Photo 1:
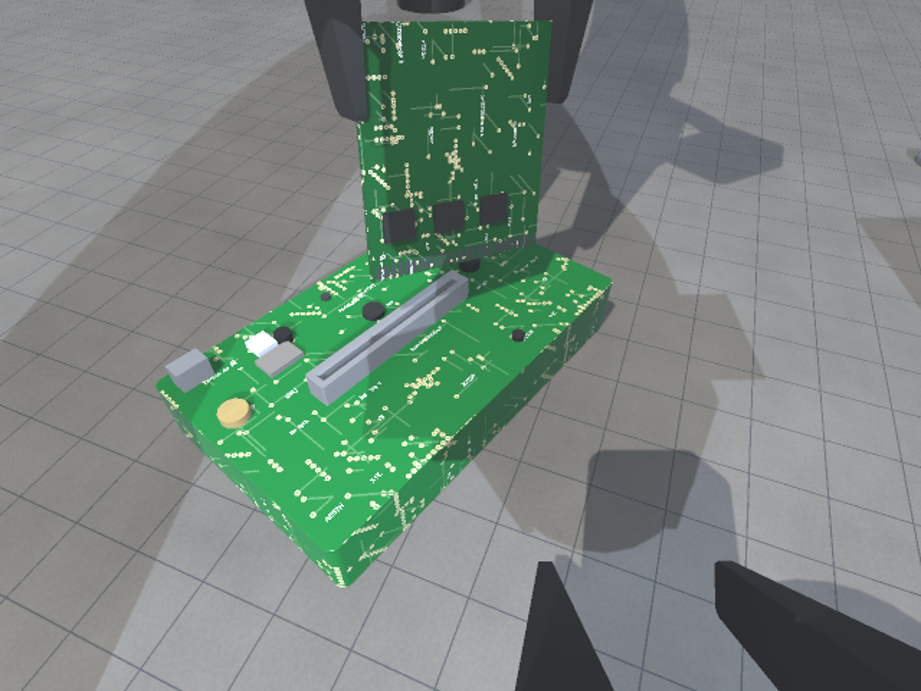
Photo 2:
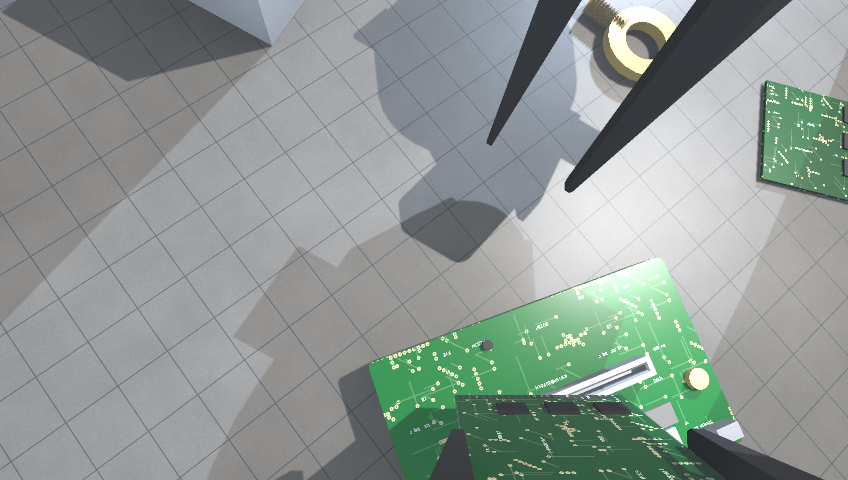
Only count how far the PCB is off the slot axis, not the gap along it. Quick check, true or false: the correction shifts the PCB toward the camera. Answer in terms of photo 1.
True
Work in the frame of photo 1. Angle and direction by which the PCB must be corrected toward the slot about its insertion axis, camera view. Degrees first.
19° counterclockwise
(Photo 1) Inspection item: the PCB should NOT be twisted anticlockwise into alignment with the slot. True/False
False
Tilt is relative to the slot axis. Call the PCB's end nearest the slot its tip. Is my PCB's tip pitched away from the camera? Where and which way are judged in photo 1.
No.
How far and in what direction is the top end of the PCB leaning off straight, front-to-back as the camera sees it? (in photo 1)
15° away from the camera
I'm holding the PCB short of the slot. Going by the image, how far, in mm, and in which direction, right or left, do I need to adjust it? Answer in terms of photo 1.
18.7 mm, left
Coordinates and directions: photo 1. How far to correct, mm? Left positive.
18.7 mm
